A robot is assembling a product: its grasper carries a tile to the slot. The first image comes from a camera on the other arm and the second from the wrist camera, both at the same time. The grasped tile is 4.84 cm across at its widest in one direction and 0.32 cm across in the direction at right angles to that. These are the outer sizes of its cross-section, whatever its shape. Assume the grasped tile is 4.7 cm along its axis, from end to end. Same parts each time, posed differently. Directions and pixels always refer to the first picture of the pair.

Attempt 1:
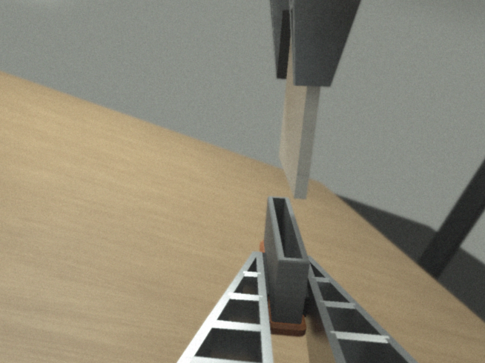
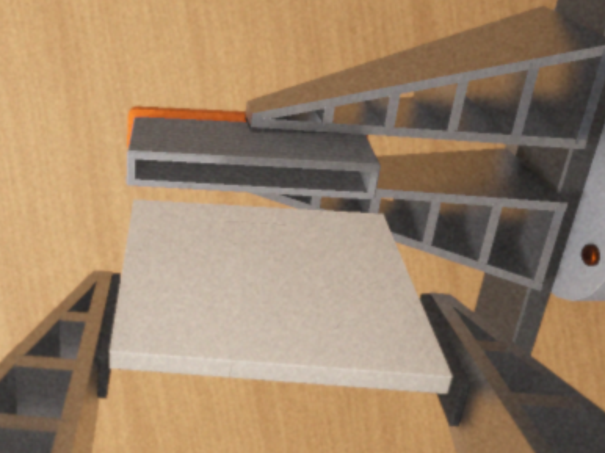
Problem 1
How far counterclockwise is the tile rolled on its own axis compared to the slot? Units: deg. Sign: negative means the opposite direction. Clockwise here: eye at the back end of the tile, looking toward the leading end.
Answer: 0
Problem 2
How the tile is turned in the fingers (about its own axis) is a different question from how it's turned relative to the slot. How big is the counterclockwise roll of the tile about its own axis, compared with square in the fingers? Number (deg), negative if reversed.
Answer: 0
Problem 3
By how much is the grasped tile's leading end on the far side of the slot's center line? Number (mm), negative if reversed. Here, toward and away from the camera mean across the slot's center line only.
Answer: 0
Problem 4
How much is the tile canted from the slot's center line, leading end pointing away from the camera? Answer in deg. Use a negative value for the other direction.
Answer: 0
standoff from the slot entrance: 17 mm

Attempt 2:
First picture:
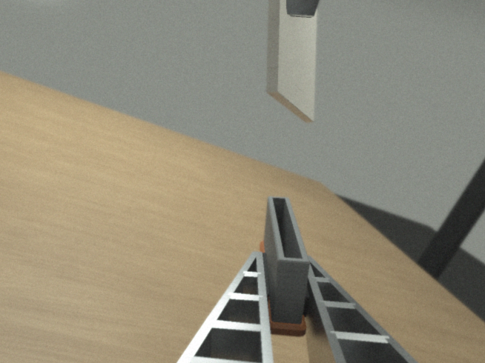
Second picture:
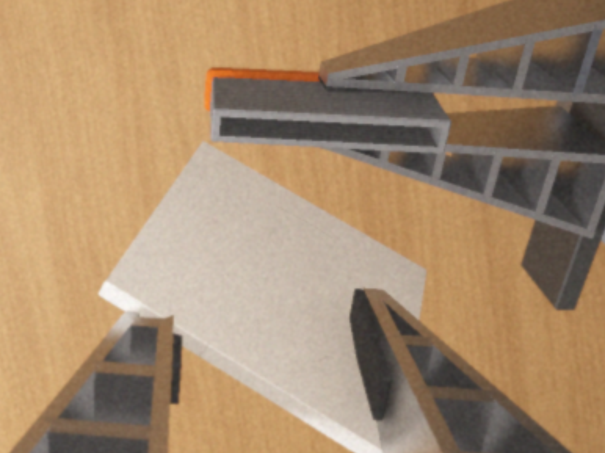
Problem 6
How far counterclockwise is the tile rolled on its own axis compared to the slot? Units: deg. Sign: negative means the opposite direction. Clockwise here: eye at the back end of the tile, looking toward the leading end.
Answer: -22
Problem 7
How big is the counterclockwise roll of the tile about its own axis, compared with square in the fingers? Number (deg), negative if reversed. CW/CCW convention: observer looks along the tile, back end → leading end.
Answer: -21
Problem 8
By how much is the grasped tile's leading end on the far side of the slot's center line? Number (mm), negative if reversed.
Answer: 9
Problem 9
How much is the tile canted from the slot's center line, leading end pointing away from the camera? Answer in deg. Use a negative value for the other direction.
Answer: -17
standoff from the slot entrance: 36 mm

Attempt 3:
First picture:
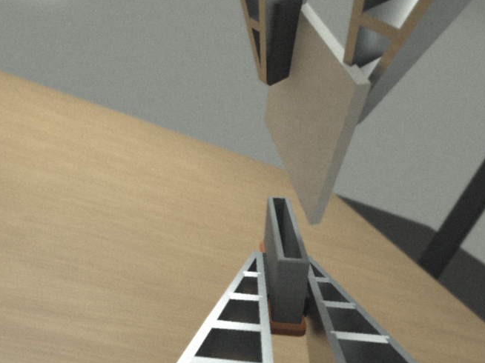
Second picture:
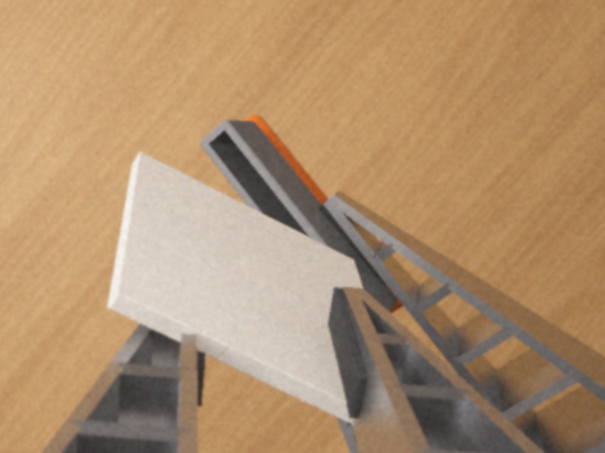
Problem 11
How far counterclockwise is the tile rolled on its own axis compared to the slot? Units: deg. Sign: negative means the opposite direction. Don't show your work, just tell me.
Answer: 16
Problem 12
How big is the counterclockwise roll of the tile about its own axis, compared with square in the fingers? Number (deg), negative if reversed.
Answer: -26
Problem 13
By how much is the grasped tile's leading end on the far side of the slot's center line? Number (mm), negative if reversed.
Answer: 5
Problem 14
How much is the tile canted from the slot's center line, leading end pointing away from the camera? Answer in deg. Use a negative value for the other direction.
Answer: 31
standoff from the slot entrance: 18 mm
